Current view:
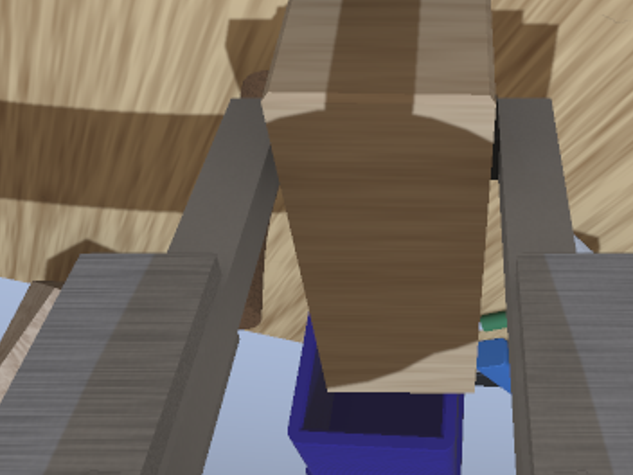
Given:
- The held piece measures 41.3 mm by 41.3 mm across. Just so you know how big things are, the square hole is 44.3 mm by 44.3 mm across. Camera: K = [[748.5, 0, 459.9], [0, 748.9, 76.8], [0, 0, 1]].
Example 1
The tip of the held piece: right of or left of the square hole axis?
Right
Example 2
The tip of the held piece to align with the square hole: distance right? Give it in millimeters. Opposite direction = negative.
-10
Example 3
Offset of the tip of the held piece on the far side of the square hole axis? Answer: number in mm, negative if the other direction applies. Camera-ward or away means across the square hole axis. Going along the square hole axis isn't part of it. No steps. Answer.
-3
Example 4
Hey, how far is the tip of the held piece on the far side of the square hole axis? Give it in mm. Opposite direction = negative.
-3
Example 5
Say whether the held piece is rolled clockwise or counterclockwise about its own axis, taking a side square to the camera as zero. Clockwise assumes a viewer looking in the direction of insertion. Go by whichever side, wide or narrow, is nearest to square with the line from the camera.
Clockwise
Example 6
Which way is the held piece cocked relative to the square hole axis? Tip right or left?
Left
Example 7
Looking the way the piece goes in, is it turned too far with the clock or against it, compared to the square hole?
Against it
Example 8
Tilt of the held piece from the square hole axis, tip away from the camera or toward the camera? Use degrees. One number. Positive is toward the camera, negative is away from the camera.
6.1
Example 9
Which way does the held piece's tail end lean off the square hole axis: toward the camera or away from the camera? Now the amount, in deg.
6.1° away
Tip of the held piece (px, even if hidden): (405, 326)
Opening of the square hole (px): (379, 360)
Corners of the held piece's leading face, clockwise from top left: (347, 270), (468, 271), (469, 390), (332, 389)
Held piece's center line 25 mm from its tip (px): (402, 282)
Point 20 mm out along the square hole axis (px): (374, 338)
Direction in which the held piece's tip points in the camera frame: [-0.02, 0.73, 0.69]
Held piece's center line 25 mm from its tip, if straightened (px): (400, 291)
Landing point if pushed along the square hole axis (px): (409, 362)
